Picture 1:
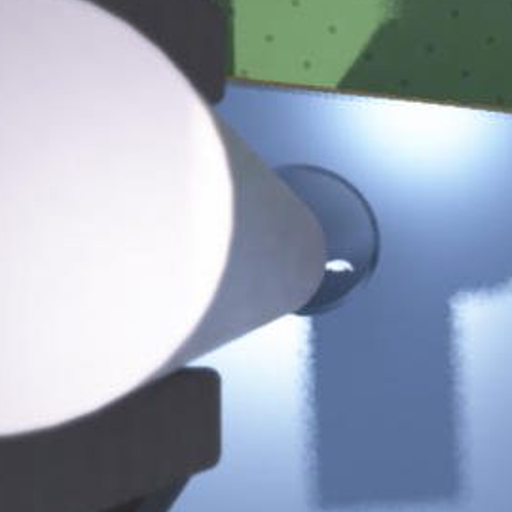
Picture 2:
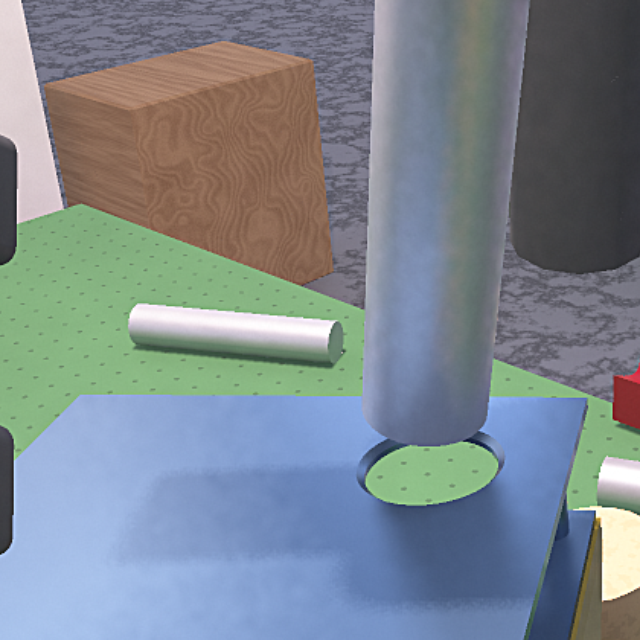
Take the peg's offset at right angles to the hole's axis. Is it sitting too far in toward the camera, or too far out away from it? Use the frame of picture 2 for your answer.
Too far out away from it
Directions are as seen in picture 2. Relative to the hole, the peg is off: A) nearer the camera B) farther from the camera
B
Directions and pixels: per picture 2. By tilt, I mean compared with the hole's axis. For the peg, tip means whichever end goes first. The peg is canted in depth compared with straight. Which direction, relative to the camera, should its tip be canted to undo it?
Toward the camera
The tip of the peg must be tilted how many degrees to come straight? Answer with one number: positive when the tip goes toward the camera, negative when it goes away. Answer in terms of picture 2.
+8°
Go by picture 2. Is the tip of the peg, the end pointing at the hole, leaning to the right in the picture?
No
